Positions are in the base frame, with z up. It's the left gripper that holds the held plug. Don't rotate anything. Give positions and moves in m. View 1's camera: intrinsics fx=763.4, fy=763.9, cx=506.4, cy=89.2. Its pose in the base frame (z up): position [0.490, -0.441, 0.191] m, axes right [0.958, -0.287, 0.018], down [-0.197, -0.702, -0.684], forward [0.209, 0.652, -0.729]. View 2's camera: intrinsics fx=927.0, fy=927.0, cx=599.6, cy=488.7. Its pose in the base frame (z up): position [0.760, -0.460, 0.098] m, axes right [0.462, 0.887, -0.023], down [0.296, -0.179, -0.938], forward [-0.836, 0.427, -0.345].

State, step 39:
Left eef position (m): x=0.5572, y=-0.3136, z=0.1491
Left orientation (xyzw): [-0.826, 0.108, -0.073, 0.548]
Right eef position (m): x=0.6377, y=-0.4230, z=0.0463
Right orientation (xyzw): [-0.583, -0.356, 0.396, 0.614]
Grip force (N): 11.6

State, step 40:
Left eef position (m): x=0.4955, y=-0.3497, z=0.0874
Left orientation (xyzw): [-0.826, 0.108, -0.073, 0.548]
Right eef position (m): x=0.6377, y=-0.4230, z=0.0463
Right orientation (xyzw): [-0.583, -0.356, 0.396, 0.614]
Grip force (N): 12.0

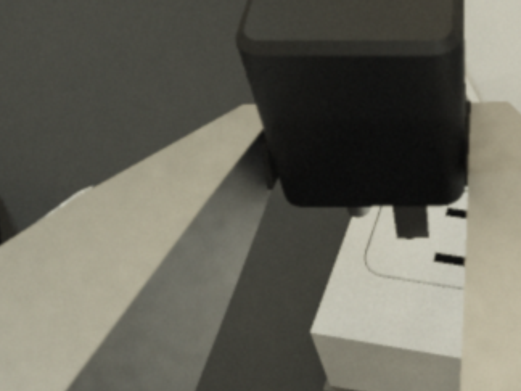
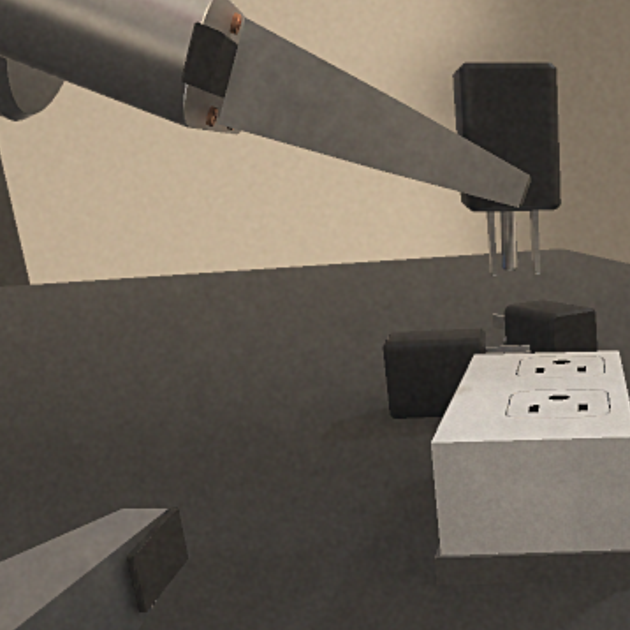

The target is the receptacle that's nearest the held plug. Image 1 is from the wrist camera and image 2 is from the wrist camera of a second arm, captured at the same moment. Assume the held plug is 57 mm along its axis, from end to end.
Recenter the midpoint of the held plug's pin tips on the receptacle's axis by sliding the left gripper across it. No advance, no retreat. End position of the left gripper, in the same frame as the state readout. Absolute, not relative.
x=0.5055, y=-0.3395, z=0.0874

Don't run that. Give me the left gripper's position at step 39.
x=0.5572, y=-0.3136, z=0.1491
